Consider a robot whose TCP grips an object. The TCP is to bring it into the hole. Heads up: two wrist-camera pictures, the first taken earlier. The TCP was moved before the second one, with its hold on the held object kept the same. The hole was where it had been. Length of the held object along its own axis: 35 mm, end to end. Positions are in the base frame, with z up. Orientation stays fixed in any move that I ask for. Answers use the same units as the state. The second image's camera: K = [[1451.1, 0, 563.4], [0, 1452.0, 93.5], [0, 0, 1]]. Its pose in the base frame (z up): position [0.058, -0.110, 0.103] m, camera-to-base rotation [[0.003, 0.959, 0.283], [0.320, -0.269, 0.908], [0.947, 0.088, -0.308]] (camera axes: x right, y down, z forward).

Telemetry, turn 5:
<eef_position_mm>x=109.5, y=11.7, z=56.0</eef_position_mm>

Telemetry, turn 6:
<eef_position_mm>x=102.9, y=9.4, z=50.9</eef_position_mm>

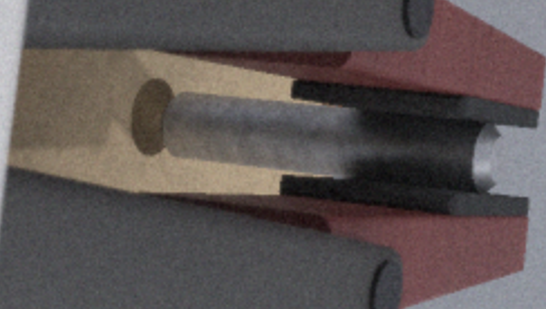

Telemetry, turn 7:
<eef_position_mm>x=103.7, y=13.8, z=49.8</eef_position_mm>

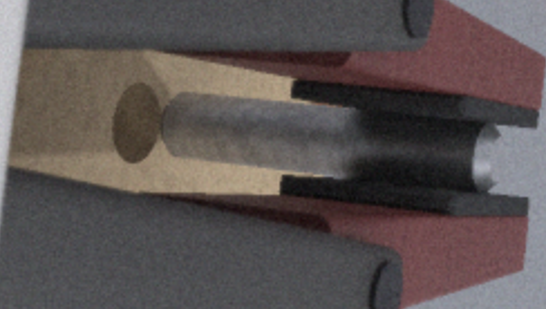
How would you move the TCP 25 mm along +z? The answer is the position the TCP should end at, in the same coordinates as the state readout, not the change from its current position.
x=103.7, y=13.8, z=74.8

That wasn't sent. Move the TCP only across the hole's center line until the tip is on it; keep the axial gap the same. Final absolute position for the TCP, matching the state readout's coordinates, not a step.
x=102.7, y=10.1, z=49.8

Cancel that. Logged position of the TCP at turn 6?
x=102.9, y=9.4, z=50.9
